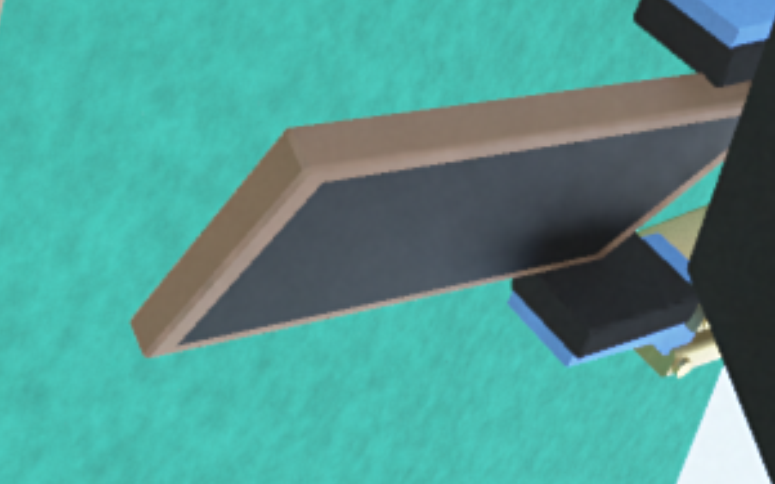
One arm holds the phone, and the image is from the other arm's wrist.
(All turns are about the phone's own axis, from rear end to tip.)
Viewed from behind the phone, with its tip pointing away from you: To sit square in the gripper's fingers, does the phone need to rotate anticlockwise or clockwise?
clockwise
